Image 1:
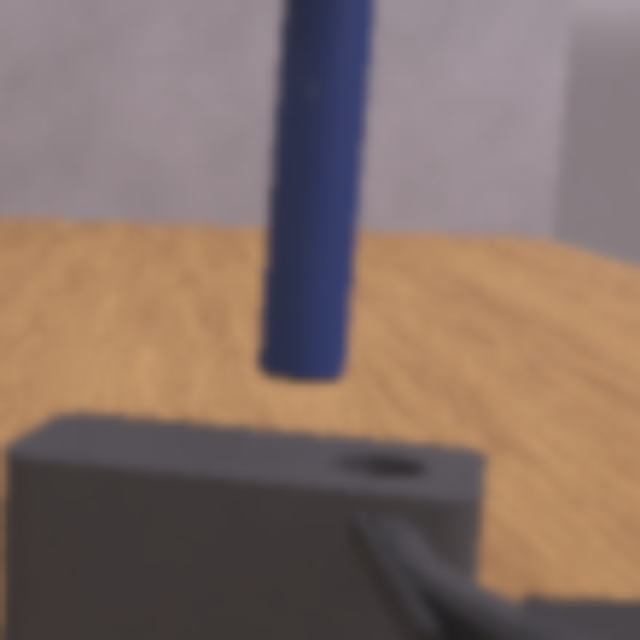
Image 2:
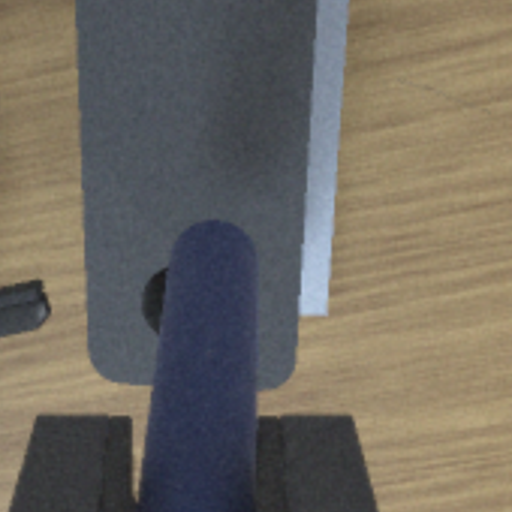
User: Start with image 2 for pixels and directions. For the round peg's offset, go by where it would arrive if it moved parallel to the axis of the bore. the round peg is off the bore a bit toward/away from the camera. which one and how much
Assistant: toward, 12 mm
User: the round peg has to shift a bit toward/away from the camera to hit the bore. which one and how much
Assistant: away, 12 mm
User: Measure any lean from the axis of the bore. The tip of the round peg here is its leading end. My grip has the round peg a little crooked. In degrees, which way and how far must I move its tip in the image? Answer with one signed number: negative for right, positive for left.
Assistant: -2°
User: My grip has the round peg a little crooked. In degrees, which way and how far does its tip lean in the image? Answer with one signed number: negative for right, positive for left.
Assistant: 2°
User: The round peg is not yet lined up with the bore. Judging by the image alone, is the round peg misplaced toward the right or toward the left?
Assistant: Toward the right
